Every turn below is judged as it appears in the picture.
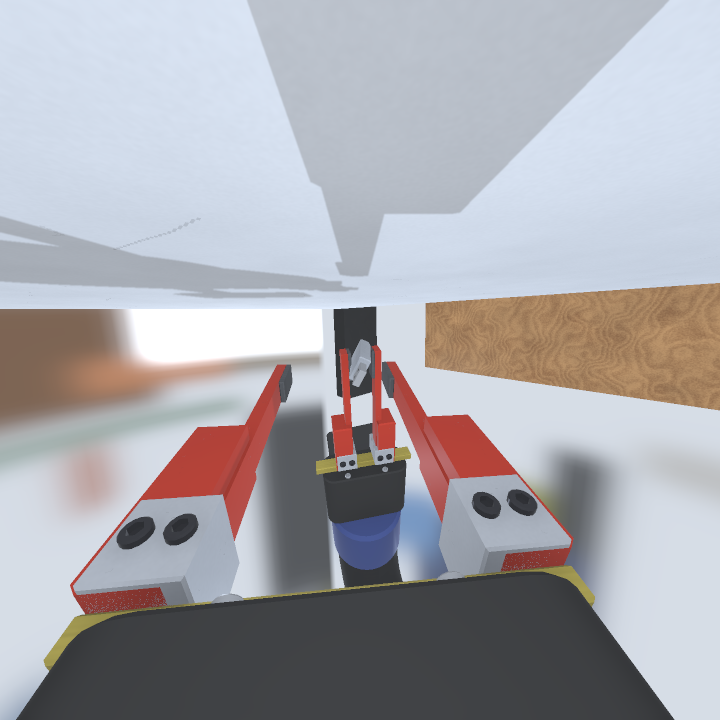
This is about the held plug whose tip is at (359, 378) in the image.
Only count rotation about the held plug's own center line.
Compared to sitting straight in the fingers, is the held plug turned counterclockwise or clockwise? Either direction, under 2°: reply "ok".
Clockwise
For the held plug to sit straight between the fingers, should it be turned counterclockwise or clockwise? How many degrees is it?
Counterclockwise, 27°
